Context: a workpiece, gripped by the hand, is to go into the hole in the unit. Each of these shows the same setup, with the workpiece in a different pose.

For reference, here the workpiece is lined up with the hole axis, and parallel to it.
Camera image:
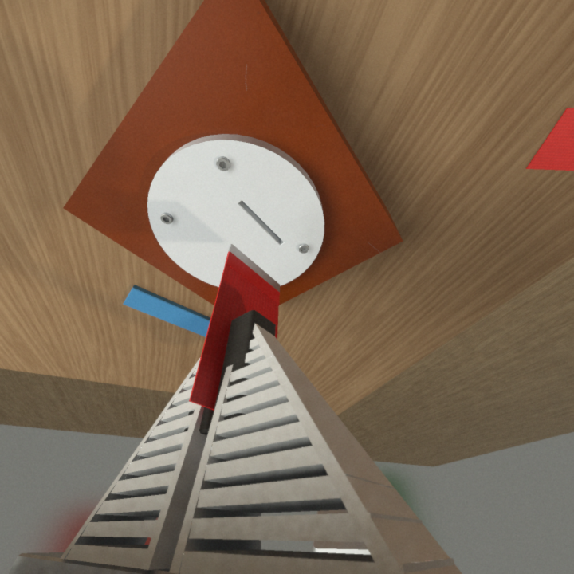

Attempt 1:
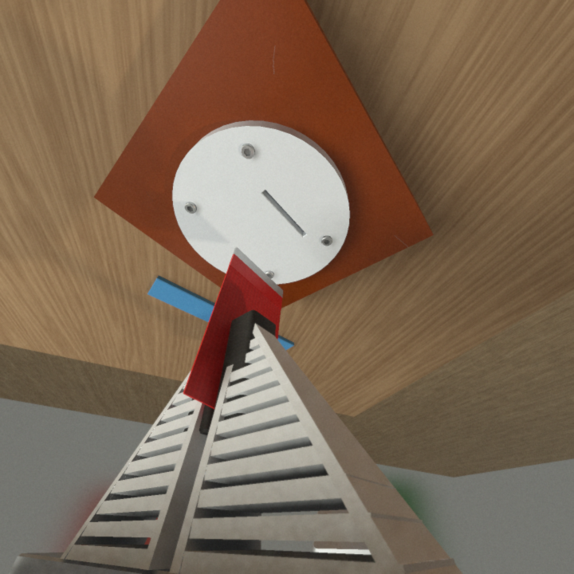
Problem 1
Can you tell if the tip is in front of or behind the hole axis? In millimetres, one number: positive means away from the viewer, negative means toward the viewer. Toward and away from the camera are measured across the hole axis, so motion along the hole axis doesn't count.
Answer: 7.0
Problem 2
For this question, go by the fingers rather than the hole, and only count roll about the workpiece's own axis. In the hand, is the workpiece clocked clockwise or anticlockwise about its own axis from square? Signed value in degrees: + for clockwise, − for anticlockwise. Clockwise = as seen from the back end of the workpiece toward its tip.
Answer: 0
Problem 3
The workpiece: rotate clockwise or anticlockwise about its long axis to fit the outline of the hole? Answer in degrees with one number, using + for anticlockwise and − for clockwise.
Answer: 2
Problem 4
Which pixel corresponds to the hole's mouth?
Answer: [285, 214]
